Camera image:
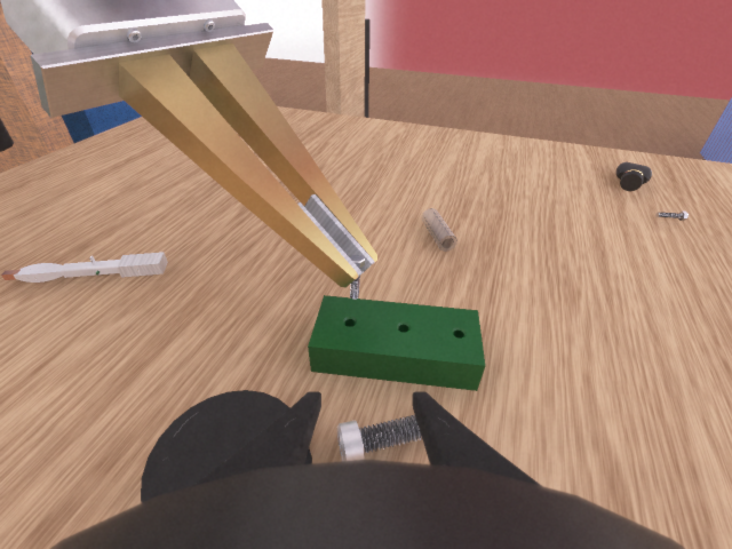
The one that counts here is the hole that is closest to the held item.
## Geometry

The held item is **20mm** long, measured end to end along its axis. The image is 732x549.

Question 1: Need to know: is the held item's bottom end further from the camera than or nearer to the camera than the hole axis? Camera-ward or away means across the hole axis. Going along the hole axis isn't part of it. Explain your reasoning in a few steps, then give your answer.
Leading end at (354, 296), hole at (350, 321)
Gap along the axis ≈ 13.3 mm
Pushed straight in, it lands at (354, 317)
Its miss has a component of 3.9 px further from the camera
Scale that way ≈ 1.54 px/mm
Offset = 3.9 / 1.54 = 2.5 mm
=> further

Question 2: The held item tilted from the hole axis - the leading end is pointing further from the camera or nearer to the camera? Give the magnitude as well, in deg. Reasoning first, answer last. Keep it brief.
If it were straight, the held item would be seen about 47° from end-on
It's seen about 56° from end-on
Its tail end leans 56 - 47 = 9° further from the camera, so its leading end points nearer to the camera
=> nearer, 9°
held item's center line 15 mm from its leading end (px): (356, 268)
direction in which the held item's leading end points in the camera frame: [-0.07, 0.85, 0.52]
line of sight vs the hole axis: 44°
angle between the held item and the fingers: 53°
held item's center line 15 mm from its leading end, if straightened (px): (354, 271)
